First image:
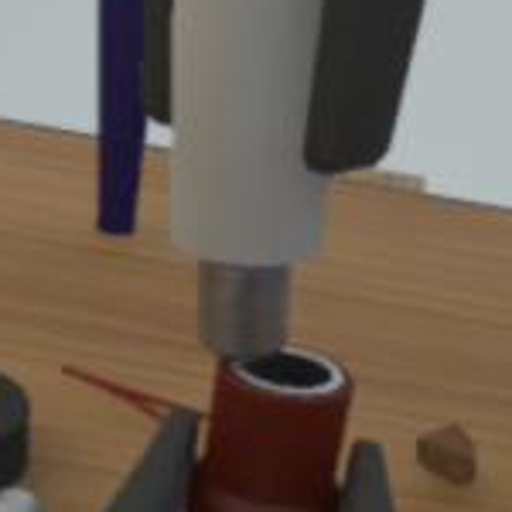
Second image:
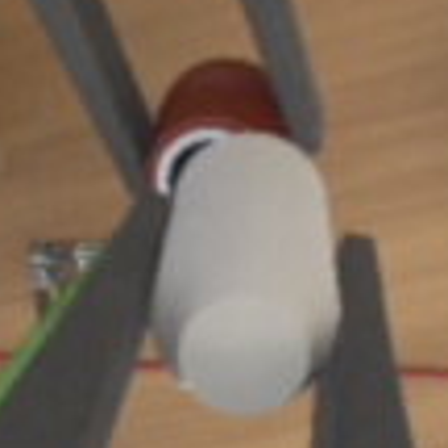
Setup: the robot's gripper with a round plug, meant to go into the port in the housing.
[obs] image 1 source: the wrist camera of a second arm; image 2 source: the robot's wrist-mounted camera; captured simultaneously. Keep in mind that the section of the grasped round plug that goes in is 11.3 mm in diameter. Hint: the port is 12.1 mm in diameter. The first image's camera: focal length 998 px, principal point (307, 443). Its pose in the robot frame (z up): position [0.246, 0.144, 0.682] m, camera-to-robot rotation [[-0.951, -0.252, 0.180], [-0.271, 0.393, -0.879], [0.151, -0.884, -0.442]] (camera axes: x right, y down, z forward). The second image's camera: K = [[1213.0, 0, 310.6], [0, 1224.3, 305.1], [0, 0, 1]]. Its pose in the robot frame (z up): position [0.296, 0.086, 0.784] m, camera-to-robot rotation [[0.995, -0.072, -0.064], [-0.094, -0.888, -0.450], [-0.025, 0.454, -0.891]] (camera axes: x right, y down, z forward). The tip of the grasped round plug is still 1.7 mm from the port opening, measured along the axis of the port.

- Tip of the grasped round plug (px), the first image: (241, 349)
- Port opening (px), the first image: (286, 369)
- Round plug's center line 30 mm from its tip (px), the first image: (254, 100)
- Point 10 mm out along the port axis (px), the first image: (299, 293)
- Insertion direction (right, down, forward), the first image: [-0.17, 0.88, 0.44]
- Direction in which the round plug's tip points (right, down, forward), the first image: [-0.08, 0.88, 0.48]
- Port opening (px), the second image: (212, 182)
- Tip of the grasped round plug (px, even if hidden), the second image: (252, 171)
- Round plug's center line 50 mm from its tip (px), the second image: (245, 335)
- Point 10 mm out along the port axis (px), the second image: (203, 212)
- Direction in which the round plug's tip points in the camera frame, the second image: [-0.03, -0.40, 0.92]
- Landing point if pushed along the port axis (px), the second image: (253, 166)
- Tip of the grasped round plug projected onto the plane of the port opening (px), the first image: (239, 362)

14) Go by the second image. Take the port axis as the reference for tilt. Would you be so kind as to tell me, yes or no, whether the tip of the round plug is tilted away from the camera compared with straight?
Yes

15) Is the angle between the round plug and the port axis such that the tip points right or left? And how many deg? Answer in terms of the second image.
Left, 3°

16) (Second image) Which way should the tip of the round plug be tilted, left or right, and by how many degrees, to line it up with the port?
Right, 3 degrees

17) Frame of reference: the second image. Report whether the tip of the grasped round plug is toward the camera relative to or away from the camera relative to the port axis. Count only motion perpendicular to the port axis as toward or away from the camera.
Toward

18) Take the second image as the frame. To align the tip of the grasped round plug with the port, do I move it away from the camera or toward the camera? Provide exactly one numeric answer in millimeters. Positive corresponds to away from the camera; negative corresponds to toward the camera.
3.7

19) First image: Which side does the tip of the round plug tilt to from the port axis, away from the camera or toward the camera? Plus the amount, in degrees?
Away, 2°
